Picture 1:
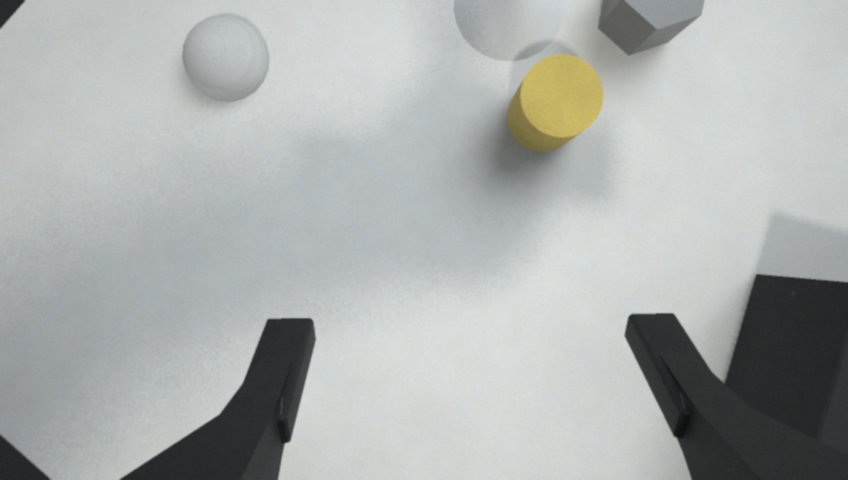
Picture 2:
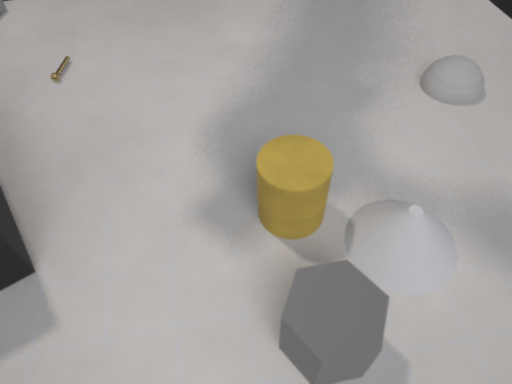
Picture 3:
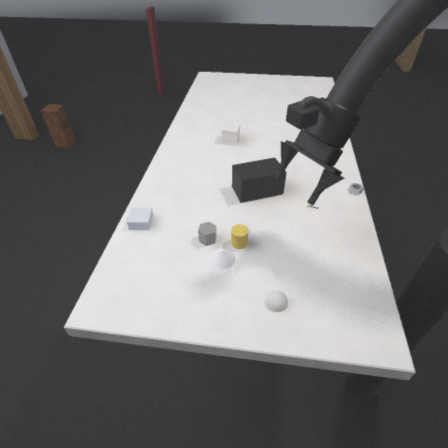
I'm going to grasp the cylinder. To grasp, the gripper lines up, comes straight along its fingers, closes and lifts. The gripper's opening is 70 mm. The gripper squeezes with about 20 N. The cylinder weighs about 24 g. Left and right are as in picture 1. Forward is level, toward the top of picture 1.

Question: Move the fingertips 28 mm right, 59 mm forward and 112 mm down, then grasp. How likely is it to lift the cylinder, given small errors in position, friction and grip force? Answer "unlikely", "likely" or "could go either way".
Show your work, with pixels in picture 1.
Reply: Open fingertips: (432, 149) and (597, 147)
Their height above the table: 8 mm
Way in: clear.
The fingers overlap it by 4 mm from their tips.
They only catch its edge, so the first finger pushes it aside.
Answer: unlikely
